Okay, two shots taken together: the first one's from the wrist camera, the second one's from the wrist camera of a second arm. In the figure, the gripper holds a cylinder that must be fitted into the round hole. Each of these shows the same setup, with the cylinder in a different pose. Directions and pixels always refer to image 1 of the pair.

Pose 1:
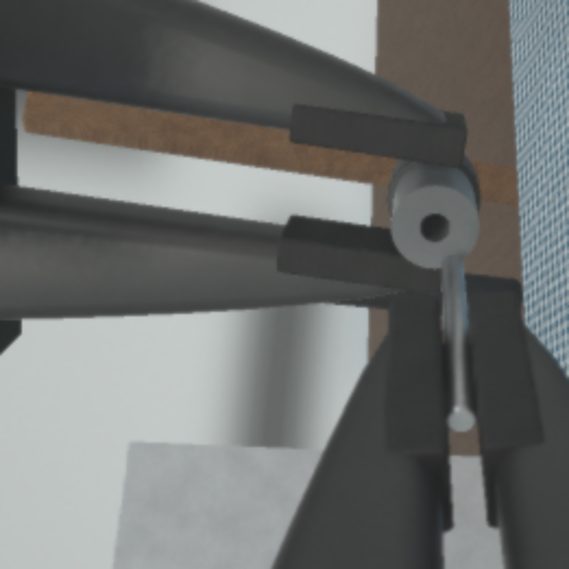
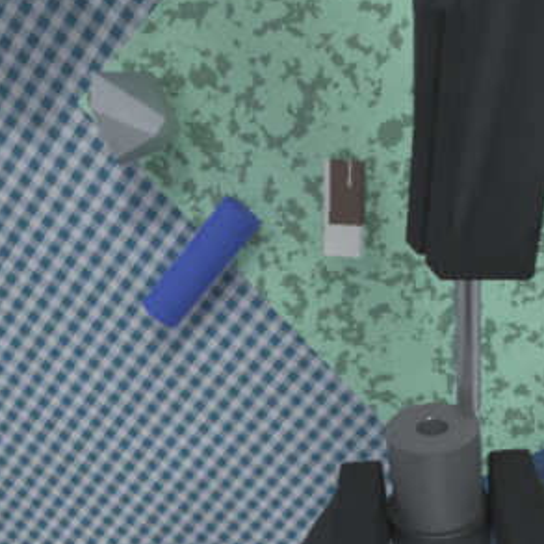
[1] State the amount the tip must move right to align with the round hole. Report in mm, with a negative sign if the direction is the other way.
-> -3
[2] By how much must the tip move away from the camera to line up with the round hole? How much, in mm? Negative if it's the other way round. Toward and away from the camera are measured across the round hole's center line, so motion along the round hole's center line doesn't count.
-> -8
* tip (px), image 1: [452, 264]
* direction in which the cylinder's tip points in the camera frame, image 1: [-0.02, -0.40, 0.92]
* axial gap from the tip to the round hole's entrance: 0 mm

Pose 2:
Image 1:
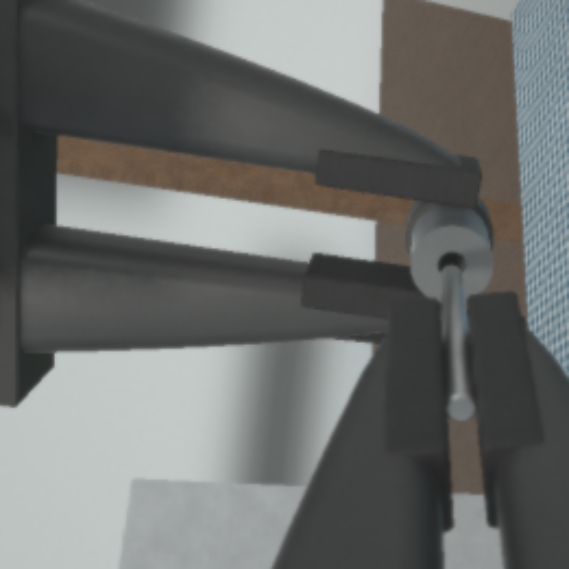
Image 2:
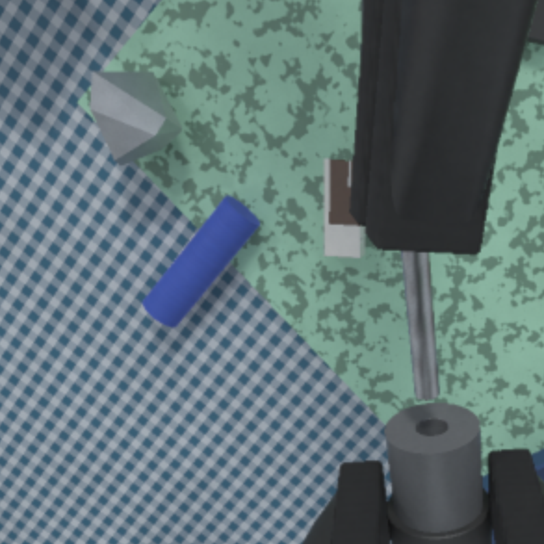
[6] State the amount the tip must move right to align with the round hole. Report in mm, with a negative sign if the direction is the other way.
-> 0
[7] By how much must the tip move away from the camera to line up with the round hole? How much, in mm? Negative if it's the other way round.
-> 0
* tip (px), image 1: [451, 275]
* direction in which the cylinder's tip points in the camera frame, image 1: [-0.02, -0.32, 0.95]
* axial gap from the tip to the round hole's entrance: 7 mm

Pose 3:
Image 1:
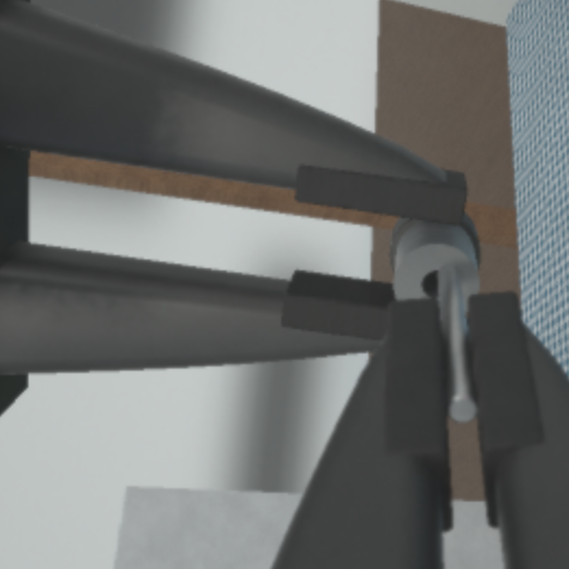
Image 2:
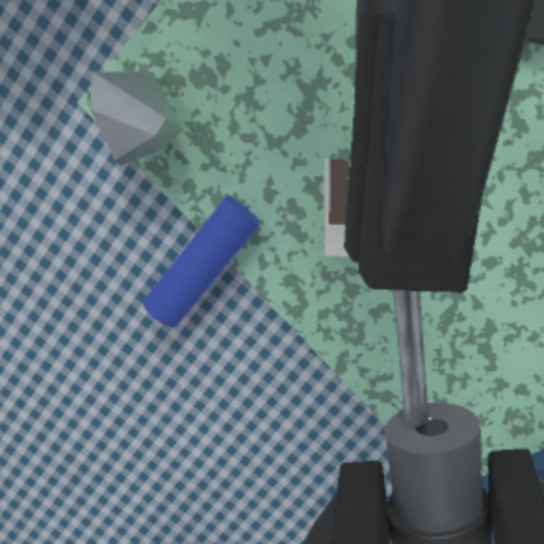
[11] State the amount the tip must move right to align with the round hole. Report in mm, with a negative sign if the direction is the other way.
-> -3
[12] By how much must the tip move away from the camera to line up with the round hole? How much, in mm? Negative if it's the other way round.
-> 2
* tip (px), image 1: [448, 274]
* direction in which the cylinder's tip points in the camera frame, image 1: [-0.03, -0.33, 0.94]
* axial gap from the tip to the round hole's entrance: 0 mm

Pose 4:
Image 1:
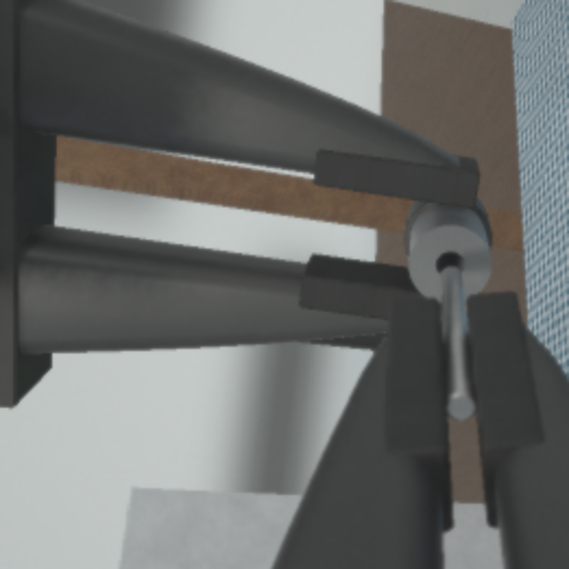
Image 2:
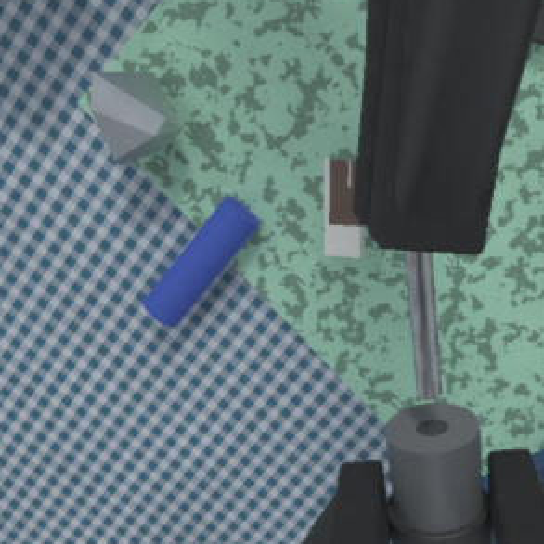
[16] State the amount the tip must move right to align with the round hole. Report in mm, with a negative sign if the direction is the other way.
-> 0
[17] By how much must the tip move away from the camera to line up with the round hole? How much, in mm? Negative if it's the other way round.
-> 0
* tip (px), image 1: [451, 276]
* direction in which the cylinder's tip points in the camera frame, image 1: [-0.02, -0.31, 0.95]
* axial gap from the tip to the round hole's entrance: 7 mm

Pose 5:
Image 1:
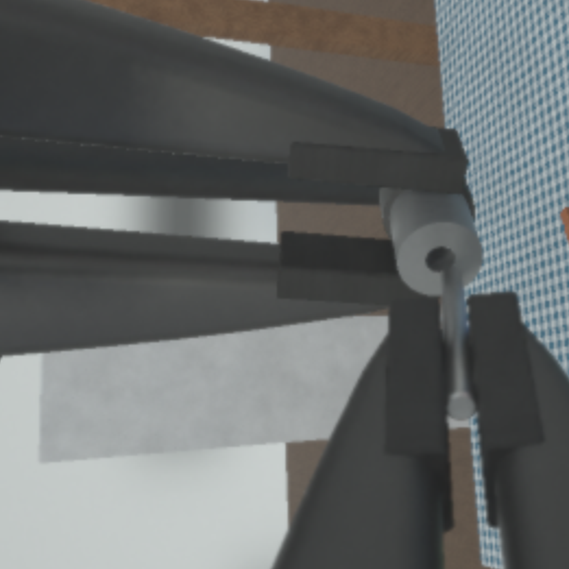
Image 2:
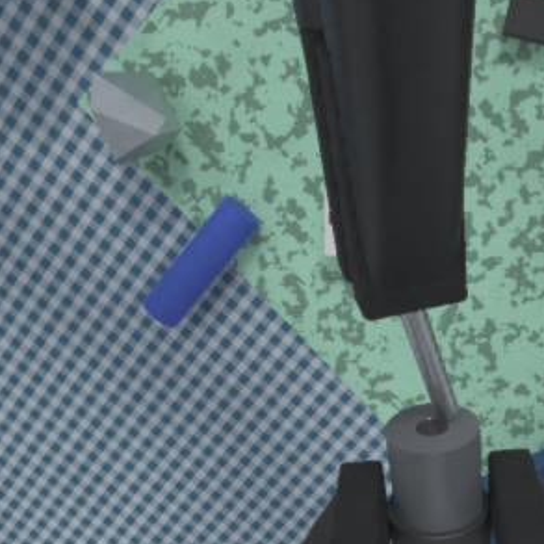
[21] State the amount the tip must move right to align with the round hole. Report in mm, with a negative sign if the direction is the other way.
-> -1
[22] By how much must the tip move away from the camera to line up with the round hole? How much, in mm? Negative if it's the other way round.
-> -4
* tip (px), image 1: [451, 276]
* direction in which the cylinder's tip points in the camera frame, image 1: [-0.02, -0.31, 0.95]
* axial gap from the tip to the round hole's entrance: 1 mm
